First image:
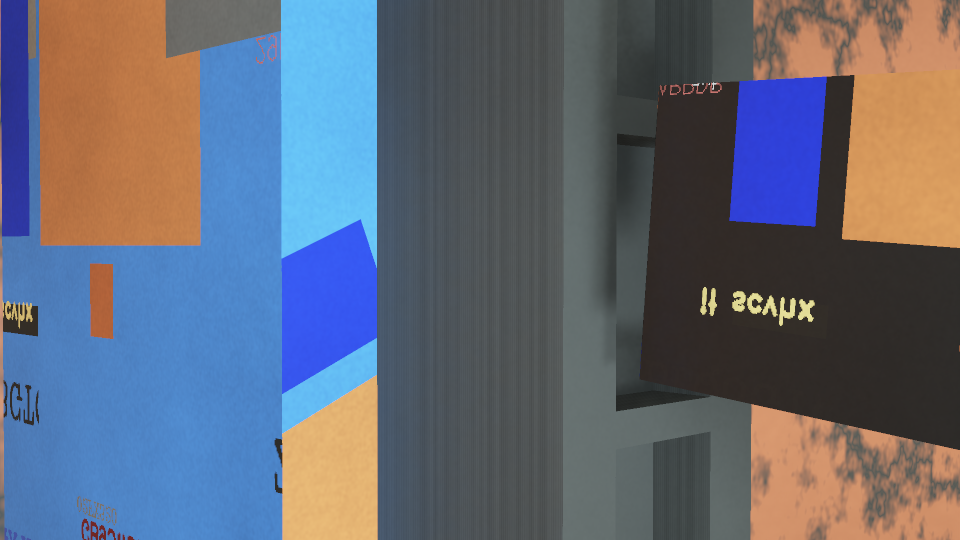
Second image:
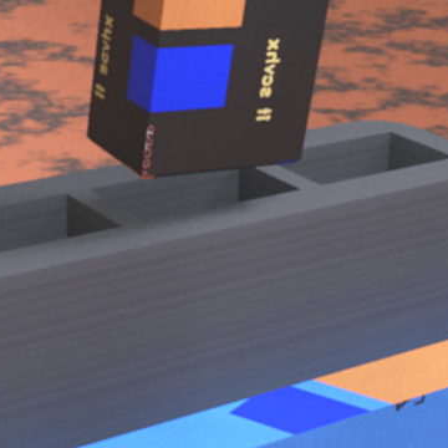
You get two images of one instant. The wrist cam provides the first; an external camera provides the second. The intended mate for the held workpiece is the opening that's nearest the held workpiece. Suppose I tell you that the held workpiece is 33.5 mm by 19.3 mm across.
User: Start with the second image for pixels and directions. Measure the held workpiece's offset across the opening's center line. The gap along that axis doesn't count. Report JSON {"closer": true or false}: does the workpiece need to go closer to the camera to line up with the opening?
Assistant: {"closer": false}

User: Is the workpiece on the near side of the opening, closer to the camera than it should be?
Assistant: Yes

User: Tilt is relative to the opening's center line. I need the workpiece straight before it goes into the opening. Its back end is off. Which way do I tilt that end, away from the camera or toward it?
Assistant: Away from the camera.

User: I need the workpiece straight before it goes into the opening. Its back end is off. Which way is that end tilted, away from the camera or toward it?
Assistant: Toward the camera.

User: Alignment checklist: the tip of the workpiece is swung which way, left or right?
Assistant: left

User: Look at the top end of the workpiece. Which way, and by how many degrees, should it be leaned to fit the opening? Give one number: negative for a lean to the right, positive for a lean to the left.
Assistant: +6°

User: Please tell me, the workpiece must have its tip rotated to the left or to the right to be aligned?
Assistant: To the right.
